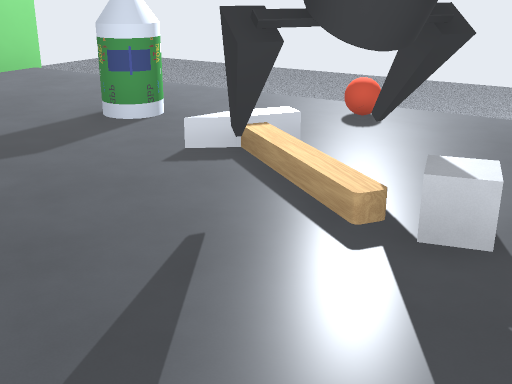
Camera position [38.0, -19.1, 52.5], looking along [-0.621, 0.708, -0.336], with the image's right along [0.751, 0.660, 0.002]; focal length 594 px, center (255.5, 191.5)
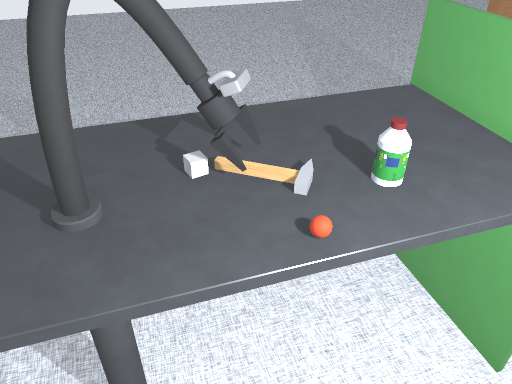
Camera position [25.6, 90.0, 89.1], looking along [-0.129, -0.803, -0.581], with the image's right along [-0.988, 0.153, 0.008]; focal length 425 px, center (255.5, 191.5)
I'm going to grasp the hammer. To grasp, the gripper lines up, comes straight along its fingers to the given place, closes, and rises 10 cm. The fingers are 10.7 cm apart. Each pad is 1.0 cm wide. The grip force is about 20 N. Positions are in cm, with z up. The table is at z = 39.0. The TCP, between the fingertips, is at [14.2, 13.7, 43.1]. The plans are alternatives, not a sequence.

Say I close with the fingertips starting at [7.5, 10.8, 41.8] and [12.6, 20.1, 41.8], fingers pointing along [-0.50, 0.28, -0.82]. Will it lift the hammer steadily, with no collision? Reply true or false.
false

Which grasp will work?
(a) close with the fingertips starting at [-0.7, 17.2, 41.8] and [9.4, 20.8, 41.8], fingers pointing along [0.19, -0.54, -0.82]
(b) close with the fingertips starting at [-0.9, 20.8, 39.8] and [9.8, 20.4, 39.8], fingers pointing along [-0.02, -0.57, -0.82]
(b)
